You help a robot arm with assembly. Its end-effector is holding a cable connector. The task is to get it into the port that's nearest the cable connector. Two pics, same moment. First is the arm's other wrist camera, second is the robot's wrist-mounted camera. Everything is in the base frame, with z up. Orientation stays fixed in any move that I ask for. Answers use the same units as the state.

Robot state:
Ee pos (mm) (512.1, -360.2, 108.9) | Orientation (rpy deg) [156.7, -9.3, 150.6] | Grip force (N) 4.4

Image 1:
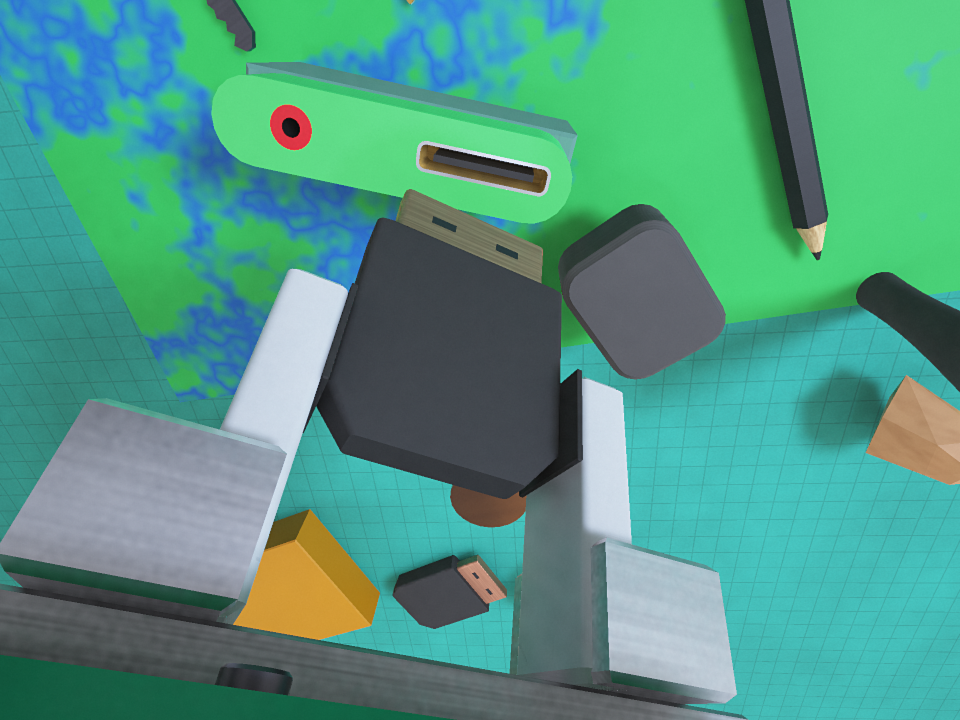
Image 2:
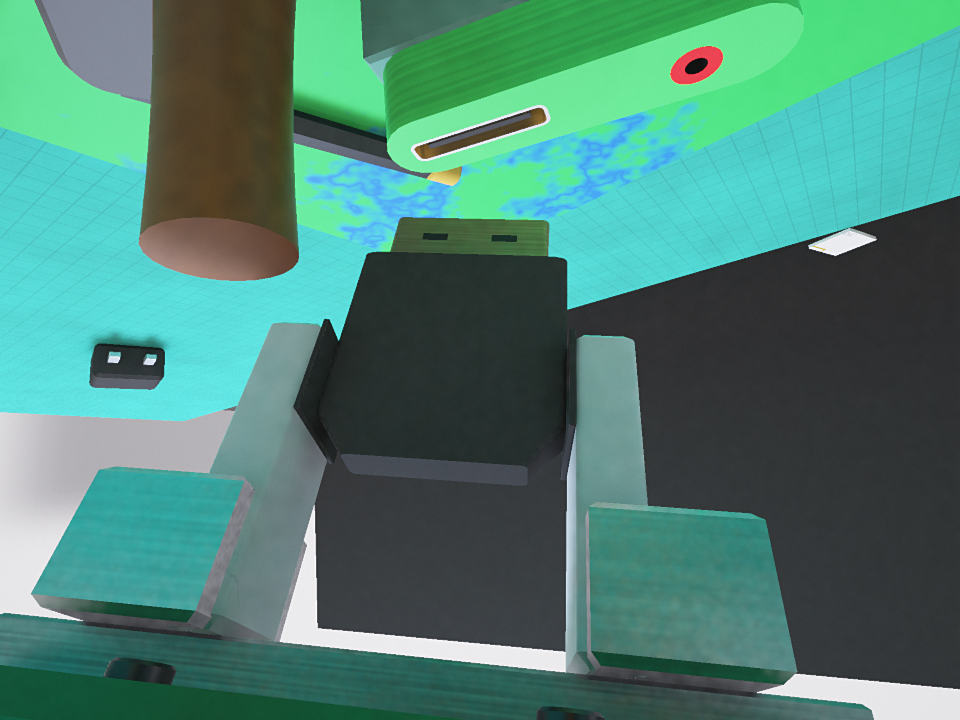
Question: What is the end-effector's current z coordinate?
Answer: 108.9 mm
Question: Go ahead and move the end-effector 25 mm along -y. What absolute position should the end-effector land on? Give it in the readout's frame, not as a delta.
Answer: (512.1, -385.2, 108.9)
